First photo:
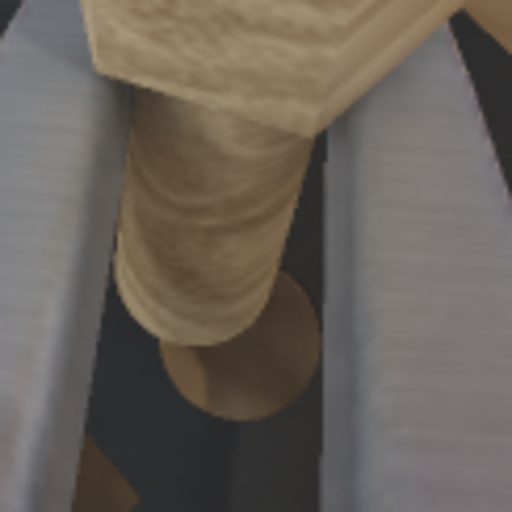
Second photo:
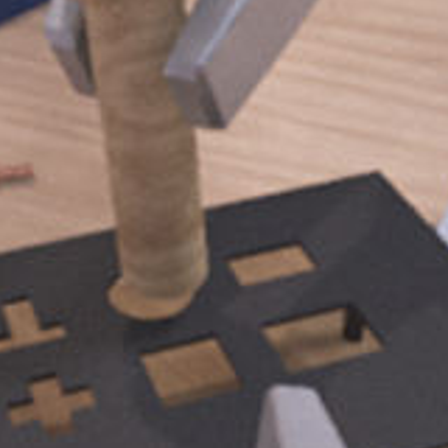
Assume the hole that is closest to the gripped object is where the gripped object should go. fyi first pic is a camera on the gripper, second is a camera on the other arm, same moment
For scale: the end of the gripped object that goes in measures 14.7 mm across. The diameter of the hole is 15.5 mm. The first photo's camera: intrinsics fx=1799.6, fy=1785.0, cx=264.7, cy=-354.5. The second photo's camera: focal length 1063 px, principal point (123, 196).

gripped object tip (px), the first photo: (194, 265)
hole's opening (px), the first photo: (241, 334)
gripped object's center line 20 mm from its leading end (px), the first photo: (212, 177)
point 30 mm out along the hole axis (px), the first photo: (262, 233)
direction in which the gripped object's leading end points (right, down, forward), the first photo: [-0.10, 0.64, 0.76]
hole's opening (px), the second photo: (150, 290)
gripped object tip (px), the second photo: (164, 271)
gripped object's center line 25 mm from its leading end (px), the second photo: (151, 154)
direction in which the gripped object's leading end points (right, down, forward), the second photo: [0.11, 0.79, 0.60]
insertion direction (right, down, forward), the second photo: [0.05, 0.82, 0.57]
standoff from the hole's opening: 8.8 mm
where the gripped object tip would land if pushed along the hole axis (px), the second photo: (165, 309)
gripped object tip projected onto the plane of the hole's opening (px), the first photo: (191, 293)
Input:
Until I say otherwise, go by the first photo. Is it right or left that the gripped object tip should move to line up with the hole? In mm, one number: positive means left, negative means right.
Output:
-5.3
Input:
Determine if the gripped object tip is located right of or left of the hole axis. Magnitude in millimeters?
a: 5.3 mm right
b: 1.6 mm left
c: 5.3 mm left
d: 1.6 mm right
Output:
c
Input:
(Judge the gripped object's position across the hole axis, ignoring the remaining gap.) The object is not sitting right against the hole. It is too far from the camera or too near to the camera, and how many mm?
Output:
Too far from the camera, by 2.9 mm.
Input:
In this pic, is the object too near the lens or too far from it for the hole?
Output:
Too far
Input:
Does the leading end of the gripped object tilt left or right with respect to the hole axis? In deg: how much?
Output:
1.2° left
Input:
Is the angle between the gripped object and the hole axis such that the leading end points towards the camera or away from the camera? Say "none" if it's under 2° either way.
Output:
towards
